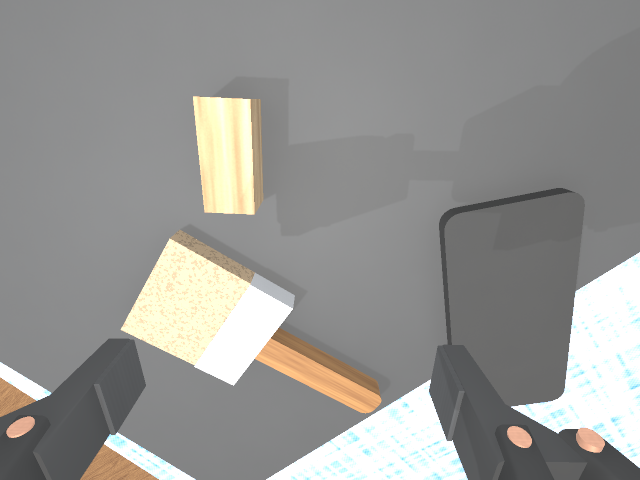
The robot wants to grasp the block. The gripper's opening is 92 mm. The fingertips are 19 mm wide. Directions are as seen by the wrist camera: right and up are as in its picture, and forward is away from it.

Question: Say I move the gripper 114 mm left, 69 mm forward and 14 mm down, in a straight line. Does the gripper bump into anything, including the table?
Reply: No

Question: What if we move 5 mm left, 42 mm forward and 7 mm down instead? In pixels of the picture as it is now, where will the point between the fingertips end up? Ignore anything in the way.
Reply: (284, 345)

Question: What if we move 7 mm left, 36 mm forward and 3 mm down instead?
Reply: (278, 339)
